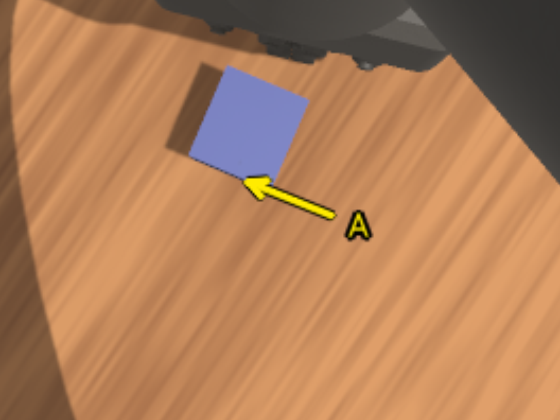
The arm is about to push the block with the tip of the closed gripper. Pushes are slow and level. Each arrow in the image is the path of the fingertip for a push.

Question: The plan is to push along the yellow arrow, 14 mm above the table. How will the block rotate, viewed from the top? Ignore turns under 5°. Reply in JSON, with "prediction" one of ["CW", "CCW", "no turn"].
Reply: {"prediction": "CW"}
